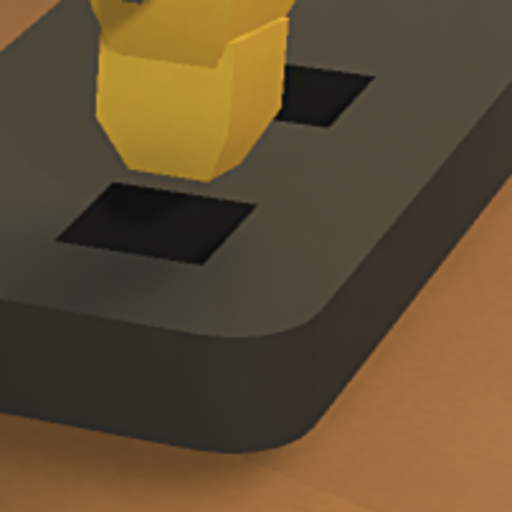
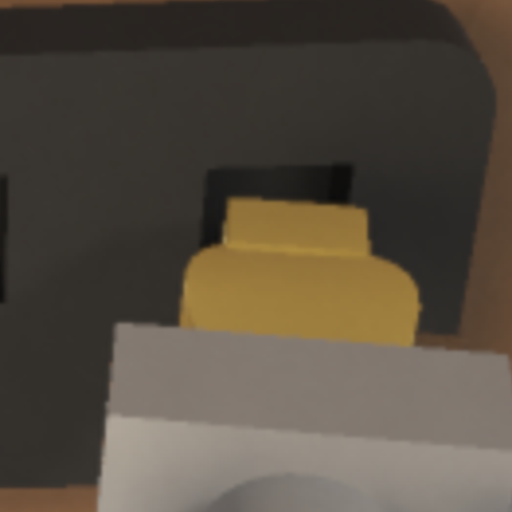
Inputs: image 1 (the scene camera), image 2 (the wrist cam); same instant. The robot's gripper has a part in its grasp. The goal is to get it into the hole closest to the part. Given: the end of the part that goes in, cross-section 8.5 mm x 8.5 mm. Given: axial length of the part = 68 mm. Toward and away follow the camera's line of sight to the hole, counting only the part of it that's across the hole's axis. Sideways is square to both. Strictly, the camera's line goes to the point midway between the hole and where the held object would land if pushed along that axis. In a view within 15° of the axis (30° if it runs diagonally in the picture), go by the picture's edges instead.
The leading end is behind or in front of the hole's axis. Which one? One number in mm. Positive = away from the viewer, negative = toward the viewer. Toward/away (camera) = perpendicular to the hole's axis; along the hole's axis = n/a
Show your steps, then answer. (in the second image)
The second image: leading end at (287, 237), hole at (273, 231)
The first image: leading end at (184, 166), hole at (156, 222)
Let g be the gap along the axis, d the offset away from the second image's camera, and s the offset to the right in the second image
s ≈ 0.7 mm
In the second image it looks 0.7 mm out along the axis: 0.51 g + 0.86 d = 0.7
In the first image it looks 3.4 mm out along the axis: 0.91 g - 0.41 s = 3.4
Solving: g = 4.1 mm, d = -1.6 mm
Answer: -1.6

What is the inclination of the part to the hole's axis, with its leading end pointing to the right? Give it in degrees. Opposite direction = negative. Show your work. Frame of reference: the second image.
Leading end at (287, 237)
20 mm back along its center line: (290, 405)
If it were straight, that would be at (346, 405)
The difference has a component of 53.2 px to the left
At about 17.68 px/mm, that's 53.2 / 17.68 = 3.0 mm
Its rear end leans asin(3.0 / 20) = 9° that way, so its leading end points to the right
Answer: 9

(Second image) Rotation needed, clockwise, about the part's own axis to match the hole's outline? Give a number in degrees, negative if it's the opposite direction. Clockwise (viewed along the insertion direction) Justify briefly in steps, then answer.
Across its leading end, its midline runs from (247, 234) to (327, 240)
Matched to the hole, that would run from (247, 235) to (327, 239)
So it's rolled about 2° clockwise
Answer: -2
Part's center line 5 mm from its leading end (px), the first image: (190, 84)
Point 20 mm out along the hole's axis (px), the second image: (329, 393)
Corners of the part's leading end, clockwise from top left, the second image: (252, 199), (333, 205), (321, 274), (242, 268)
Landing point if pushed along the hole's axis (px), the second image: (276, 207)
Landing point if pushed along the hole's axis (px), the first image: (183, 227)

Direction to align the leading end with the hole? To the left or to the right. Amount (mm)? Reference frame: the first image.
1.6 mm left

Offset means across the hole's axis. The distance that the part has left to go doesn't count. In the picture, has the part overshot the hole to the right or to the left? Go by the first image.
It has overshot to the right.
